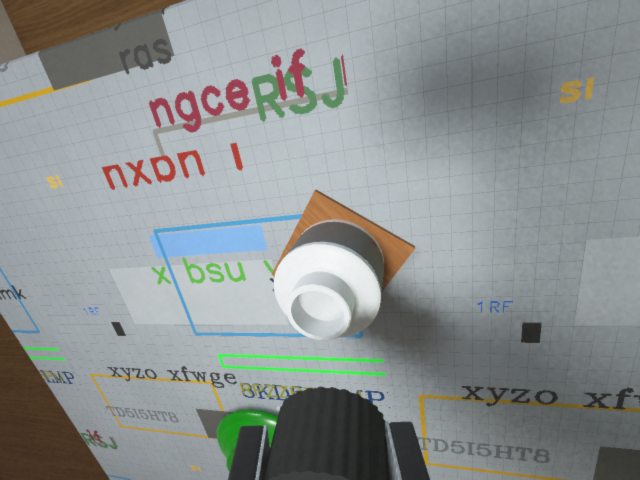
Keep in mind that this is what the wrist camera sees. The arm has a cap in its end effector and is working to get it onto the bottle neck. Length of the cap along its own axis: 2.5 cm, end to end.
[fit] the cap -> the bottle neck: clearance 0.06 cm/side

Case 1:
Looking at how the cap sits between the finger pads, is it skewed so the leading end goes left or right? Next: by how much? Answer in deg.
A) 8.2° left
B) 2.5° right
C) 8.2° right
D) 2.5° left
C
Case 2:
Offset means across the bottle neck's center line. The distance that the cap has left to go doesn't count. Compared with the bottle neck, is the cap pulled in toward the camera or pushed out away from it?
Pushed out
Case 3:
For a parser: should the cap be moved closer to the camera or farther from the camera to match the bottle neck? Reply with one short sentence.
It should be moved closer to the camera.
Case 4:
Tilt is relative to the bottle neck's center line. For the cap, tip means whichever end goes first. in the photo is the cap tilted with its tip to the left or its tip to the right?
left
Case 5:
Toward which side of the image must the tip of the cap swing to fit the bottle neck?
Right
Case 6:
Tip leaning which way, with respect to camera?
Toward the camera.
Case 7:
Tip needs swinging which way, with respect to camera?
Away from the camera.
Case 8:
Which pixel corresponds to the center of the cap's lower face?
[331, 421]
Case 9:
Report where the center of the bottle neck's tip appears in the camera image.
[317, 314]
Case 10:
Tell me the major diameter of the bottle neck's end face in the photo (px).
65 px
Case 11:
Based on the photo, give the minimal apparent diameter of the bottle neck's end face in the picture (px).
51 px
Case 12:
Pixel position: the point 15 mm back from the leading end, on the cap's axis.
[327, 467]
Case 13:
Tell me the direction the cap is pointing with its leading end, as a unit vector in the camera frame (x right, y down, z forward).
[0.13, -0.48, 0.87]
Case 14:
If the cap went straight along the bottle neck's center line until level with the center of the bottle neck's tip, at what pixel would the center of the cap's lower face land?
[348, 344]
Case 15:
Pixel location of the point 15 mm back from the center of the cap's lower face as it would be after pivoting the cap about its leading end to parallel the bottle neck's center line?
[322, 464]
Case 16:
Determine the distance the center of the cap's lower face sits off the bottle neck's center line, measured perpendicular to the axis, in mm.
21.2 mm
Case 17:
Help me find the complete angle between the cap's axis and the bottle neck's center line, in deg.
7.9°
